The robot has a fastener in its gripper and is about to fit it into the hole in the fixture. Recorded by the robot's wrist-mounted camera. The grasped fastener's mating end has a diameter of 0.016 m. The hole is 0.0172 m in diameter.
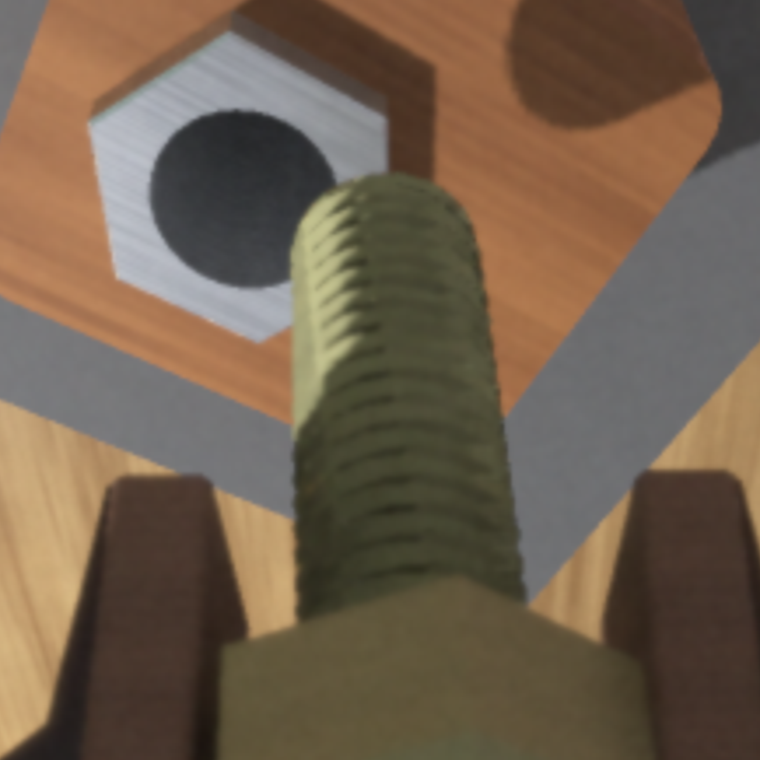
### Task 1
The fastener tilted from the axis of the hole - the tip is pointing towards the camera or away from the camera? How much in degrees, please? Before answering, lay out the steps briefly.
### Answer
Tip at (385, 251)
50 mm back along its center line: (422, 749)
If it were straight, that would be at (398, 692)
The difference has a component of 60.4 px away from the camera
At about 11.0 px/mm, that's 60.4 / 11.0 = 5.5 mm
Its rear end leans asin(5.5 / 50) = 6° that way, so its tip points towards the camera
Final answer: 6° towards

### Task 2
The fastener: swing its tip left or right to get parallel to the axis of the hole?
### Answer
Right

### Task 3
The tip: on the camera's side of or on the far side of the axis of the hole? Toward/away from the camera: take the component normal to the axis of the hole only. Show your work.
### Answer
Tip at (385, 251), hole at (245, 203)
Gap along the axis ≈ 11.8 mm
Pushed straight in, it lands at (384, 183)
Its miss has a component of 31.0 px towards the camera
Scale that way ≈ 10.49 px/mm
Offset = 31.0 / 10.49 = 3.0 mm
Final answer: Camera's side
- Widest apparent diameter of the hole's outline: 194 px
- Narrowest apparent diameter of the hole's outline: 175 px
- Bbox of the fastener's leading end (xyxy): [299, 174, 471, 321]
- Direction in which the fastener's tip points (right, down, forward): [-0.06, -0.81, 0.59]
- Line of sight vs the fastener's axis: 36°
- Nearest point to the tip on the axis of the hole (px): (237, 272)
